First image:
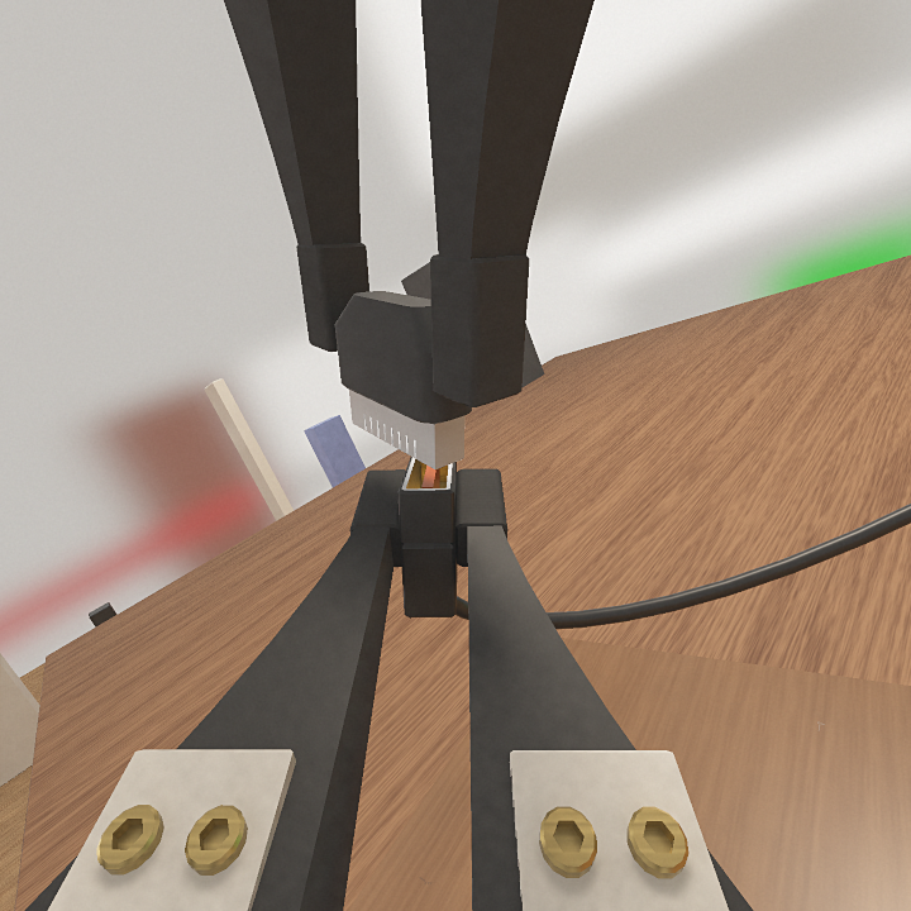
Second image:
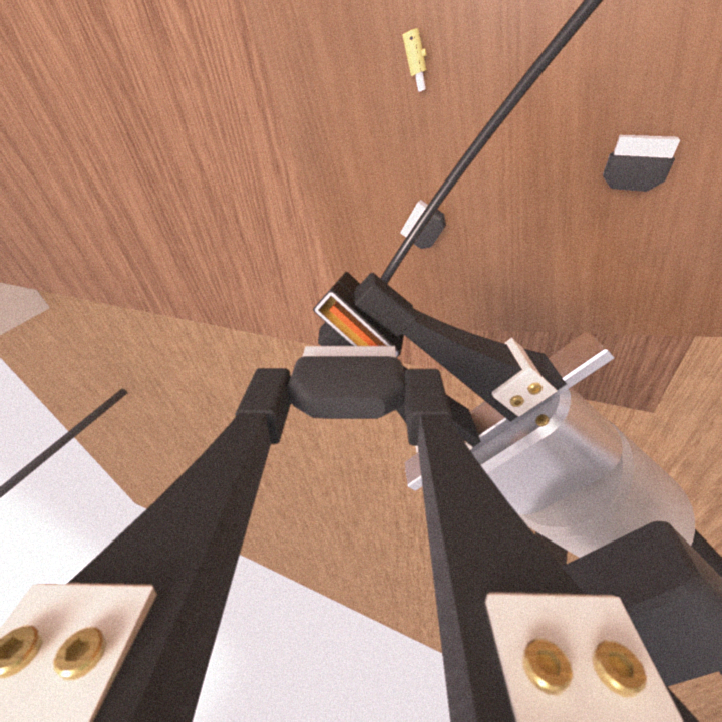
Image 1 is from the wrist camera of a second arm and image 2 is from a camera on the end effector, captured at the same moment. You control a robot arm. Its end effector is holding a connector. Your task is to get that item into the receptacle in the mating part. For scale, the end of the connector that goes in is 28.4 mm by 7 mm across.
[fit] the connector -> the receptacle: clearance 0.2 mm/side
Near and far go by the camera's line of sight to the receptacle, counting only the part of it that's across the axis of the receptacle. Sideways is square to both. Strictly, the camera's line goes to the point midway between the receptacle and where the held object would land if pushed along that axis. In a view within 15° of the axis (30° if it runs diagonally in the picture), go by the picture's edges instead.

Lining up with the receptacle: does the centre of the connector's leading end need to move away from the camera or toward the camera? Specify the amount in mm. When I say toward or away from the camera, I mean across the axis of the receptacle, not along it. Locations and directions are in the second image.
5.7 mm toward

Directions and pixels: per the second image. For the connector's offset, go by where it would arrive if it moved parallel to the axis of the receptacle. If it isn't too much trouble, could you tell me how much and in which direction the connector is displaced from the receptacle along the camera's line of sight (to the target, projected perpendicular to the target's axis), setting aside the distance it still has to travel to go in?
5.7 mm away from the camera

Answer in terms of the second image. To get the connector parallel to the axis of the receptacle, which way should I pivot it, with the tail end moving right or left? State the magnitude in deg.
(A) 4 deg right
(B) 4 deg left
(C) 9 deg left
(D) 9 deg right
C

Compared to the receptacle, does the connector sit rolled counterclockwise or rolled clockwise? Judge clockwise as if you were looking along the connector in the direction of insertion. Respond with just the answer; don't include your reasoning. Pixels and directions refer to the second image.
counterclockwise

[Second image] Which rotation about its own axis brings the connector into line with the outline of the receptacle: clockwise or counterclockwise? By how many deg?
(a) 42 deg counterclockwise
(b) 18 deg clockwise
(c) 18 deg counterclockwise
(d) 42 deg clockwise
d

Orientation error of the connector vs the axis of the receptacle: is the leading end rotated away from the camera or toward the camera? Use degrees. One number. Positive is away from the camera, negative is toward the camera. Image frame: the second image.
-2

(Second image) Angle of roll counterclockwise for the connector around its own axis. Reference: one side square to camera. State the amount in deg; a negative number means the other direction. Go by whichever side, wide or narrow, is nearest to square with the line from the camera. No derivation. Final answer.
+6
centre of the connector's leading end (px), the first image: (404, 440)
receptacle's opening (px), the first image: (431, 464)
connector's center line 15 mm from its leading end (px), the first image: (400, 366)
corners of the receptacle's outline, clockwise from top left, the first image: (419, 446), (450, 446), (446, 488), (405, 489)
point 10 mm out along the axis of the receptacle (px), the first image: (429, 417)
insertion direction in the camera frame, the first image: [0.02, 0.96, 0.28]
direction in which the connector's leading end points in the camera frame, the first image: [0.00, 0.90, 0.44]
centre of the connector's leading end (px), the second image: (350, 355)
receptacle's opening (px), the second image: (356, 332)
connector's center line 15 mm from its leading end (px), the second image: (347, 382)
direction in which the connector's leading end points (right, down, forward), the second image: [0.03, -0.53, 0.85]
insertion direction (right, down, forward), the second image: [0.17, -0.43, 0.89]
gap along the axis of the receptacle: 6.1 mm
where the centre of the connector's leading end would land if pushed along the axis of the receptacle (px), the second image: (353, 347)
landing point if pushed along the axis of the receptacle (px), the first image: (405, 469)
